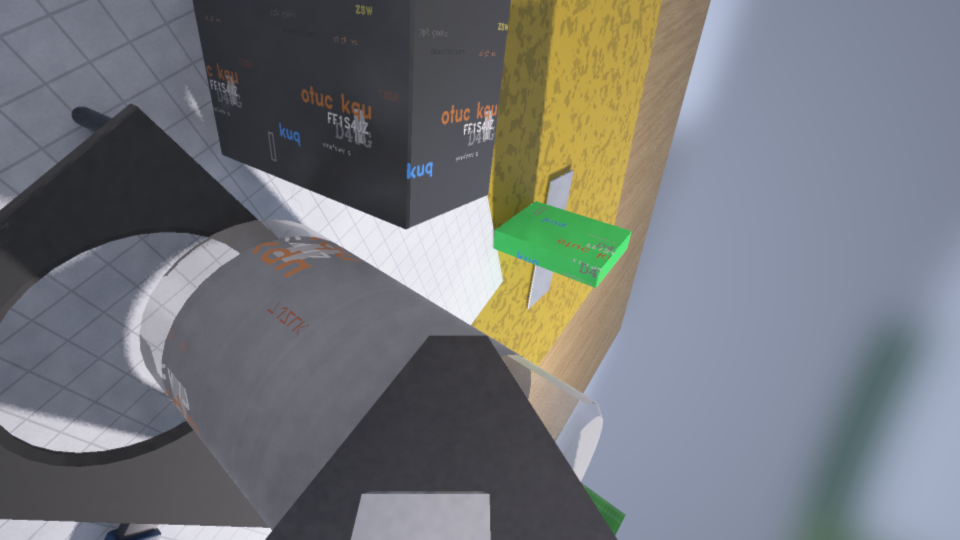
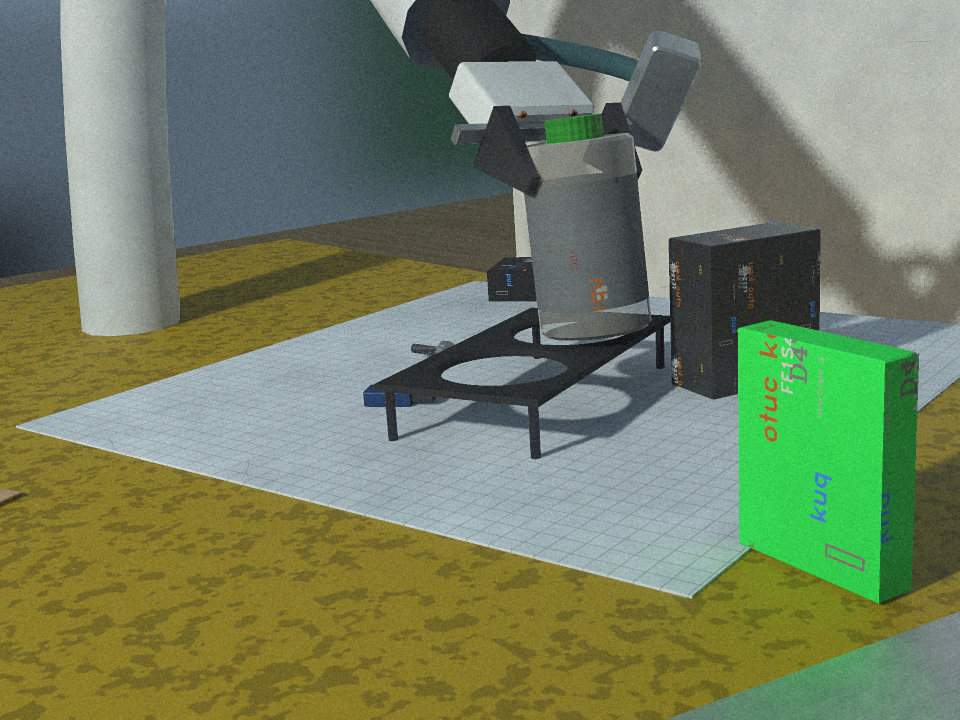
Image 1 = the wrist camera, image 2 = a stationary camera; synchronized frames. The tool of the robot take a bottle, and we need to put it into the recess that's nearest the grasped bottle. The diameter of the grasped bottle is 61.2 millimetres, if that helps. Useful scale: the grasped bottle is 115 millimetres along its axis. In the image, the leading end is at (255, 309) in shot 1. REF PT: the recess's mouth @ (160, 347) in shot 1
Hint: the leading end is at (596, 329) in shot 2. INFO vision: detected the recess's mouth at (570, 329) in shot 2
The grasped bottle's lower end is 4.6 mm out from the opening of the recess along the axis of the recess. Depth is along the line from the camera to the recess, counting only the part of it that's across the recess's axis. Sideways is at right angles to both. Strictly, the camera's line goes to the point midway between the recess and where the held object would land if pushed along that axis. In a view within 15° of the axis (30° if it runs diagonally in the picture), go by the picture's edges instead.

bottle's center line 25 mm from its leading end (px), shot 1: (301, 349)
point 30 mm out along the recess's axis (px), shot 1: (221, 399)
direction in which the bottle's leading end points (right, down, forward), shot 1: [-0.78, -0.40, 0.49]
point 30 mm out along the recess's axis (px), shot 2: (568, 277)
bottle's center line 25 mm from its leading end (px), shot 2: (591, 284)
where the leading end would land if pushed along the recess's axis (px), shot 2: (596, 337)
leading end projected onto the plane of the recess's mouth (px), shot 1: (246, 304)

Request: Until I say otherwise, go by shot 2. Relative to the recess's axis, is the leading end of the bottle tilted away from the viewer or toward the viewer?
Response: toward

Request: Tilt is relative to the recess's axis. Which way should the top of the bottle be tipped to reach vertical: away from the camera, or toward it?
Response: toward

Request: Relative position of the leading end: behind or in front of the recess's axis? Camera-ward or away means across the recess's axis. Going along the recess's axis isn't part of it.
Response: in front

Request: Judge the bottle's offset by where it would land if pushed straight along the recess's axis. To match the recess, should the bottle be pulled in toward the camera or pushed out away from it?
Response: Pushed out

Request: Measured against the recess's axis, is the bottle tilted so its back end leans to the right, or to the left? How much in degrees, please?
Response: left, 4°

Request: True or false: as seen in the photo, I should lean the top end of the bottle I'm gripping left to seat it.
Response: False
